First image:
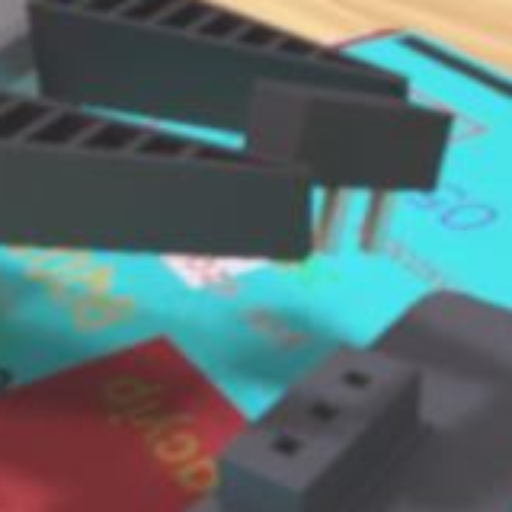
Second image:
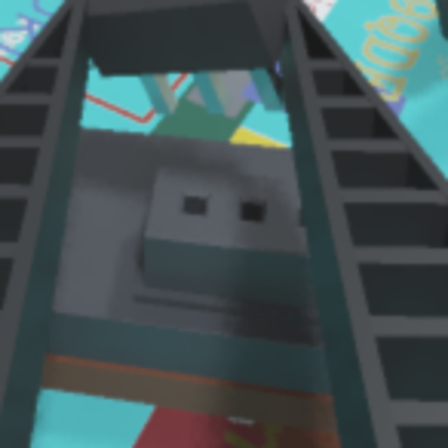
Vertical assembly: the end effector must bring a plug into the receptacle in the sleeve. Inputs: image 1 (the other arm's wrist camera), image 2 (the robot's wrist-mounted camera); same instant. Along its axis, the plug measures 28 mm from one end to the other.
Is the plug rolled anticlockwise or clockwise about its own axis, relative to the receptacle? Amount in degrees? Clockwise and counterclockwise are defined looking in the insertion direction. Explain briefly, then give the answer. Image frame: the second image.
Across its bottom, its midline runs from (159, 108) to (286, 104)
Matched to the receptacle, that would run from (154, 121) to (288, 91)
So it's rolled about 15° clockwise
Answer: clockwise, 15 degrees
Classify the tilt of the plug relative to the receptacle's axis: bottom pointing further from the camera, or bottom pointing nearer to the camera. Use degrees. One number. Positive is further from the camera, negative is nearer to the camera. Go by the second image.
-2
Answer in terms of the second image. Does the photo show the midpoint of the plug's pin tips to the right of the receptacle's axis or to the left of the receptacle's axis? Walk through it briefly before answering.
Bottom at (220, 106), receptacle at (251, 209)
Gap along the axis ≈ 29.2 mm
Pushed straight in, it lands at (218, 222)
Its miss has a component of 33.2 px to the left
Scale that way ≈ 4.87 px/mm
Offset = 33.2 / 4.87 = 6.8 mm
Answer: left
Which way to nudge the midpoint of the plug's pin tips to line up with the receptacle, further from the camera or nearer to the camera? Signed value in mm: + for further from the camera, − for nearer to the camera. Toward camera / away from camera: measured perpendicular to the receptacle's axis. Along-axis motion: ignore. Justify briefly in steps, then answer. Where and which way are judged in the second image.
The second image: bottom at (220, 106), receptacle at (251, 209)
The first image: bottom at (324, 252), receptacle at (323, 408)
Let g be the gap along the axis, d the offset away from the second image's camera, and s the offset to the right in the second image
s ≈ -6.8 mm
In the second image it looks 16.9 mm out along the axis: 0.68 g + 0.73 d + 0.02 s = 16.9
In the first image it looks 27.8 mm out along the axis: 0.78 g - 0.31 d - 0.54 s = 27.8
Solving: g = 29.3 mm, d = -4.0 mm
Answer: 4.0
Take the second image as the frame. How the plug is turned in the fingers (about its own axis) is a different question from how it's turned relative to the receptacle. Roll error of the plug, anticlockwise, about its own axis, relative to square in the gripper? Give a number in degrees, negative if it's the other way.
-23
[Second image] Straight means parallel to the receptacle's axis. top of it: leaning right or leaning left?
left
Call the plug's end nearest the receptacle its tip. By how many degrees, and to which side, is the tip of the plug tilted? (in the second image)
21° to the right
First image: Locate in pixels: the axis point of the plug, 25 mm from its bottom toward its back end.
(356, 112)
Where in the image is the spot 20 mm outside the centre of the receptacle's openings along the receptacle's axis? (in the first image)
(324, 320)
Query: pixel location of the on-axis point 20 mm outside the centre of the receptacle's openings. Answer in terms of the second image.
(254, 132)
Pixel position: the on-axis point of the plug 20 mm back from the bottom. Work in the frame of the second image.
(182, 21)
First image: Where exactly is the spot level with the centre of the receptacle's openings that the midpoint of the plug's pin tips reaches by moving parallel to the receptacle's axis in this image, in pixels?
(324, 383)
